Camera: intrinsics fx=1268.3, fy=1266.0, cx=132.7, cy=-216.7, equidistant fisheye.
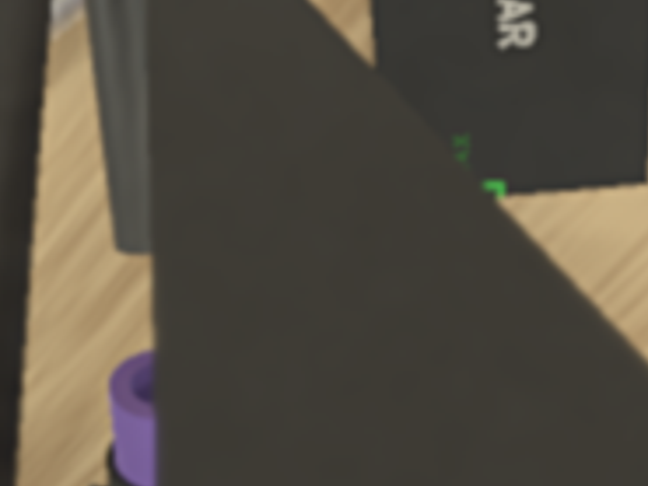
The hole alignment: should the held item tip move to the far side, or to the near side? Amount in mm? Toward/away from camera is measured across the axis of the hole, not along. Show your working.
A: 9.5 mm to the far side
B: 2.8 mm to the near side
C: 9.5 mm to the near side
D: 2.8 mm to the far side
Leading end at (148, 242), hole at (167, 382)
Gap along the axis ≈ 24.8 mm
Pushed straight in, it lands at (160, 396)
Its miss has a component of 13.6 px to the near side
Scale that way ≈ 4.8 px/mm
Offset = 13.6 / 4.8 = 2.8 mm
Answer: D
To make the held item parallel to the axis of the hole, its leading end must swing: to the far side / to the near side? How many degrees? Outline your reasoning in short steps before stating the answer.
If it were straight, the held item would be seen about 57° from end-on
It's seen about 68° from end-on
Its back end leans 68 - 57 = 11° to the far side, so its leading end points to the near side
Answer: 11° to the far side
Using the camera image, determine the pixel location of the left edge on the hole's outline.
(129, 385)
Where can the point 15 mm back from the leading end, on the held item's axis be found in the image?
(134, 124)
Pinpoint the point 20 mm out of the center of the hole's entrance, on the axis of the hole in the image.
(158, 260)
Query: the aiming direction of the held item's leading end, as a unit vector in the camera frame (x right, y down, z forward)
[0.11, 0.99, 0.03]
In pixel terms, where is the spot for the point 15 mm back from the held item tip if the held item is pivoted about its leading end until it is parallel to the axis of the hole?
(140, 134)
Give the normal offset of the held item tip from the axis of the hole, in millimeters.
3.0
